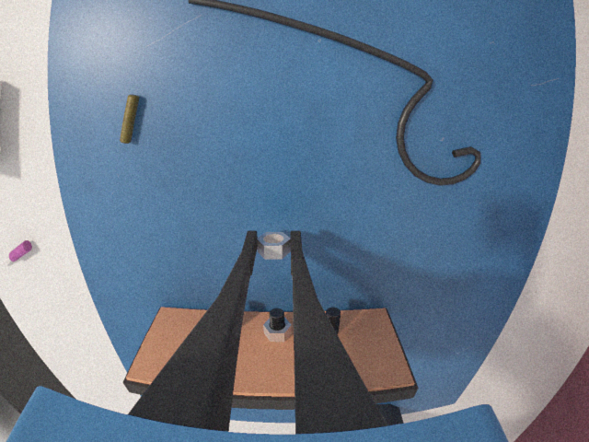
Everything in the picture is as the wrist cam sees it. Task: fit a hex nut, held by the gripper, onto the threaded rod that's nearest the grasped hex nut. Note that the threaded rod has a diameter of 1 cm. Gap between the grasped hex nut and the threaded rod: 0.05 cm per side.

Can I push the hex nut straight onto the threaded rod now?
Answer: Yes. It's lined up and straight, so guide it straight on.
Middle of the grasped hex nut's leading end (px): (274, 252)
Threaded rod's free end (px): (276, 312)
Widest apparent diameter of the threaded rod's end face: 15 px
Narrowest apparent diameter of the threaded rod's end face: 10 px
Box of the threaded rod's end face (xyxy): [269, 307, 284, 317]
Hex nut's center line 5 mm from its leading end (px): (273, 244)
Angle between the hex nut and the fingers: 90 degrees
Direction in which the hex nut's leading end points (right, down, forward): [0.00, 0.92, 0.40]
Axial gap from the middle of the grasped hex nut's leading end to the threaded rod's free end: 44.4 mm
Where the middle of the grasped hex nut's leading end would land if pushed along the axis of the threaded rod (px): (276, 312)
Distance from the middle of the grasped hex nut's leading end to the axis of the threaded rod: 0.3 mm
